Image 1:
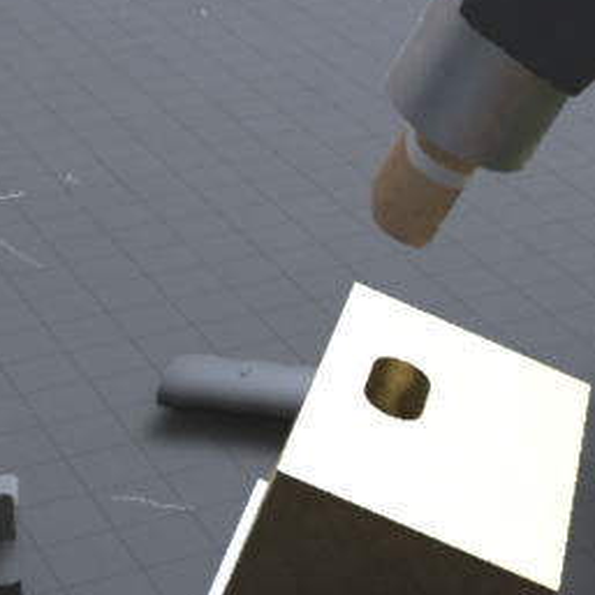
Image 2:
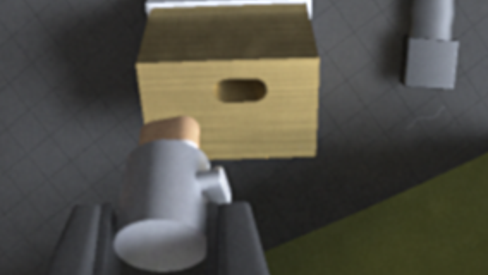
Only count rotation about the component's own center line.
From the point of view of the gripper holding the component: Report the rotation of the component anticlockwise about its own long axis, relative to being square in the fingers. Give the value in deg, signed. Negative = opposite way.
10.4
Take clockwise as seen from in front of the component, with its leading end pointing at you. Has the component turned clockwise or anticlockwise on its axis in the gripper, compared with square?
clockwise
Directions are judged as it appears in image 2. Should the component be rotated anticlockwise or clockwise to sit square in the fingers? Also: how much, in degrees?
10.4° clockwise
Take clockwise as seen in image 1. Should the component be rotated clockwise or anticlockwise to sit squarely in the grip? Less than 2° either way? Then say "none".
clockwise
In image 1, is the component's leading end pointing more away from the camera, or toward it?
away
